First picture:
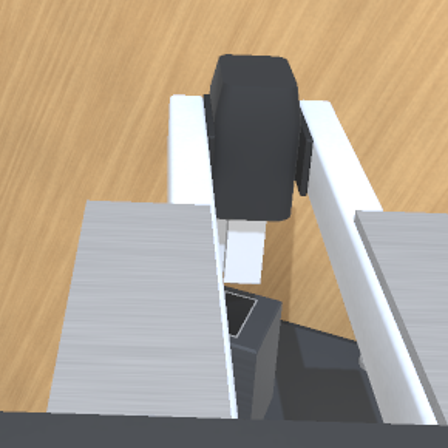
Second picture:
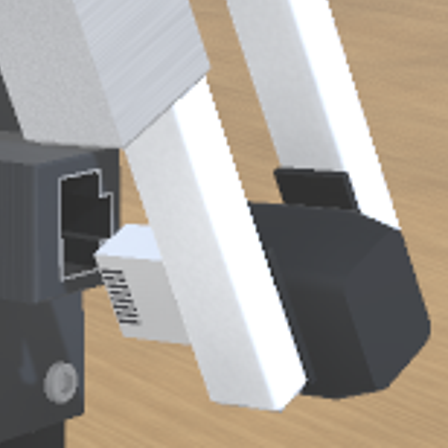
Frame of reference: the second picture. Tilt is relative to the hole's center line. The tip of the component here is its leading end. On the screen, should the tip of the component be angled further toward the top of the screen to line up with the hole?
Yes
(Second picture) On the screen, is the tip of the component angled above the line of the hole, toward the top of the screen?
No
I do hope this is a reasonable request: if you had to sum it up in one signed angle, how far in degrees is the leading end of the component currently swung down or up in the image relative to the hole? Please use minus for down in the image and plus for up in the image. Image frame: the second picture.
-2°
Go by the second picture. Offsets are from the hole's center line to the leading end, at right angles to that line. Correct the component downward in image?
No
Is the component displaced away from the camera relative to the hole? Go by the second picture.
Yes
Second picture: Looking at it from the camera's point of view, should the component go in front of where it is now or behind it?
front
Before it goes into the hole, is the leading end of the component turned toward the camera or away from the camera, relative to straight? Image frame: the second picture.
away
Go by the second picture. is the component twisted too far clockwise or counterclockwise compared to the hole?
counterclockwise
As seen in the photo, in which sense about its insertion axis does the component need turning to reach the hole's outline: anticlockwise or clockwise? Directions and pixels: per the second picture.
clockwise
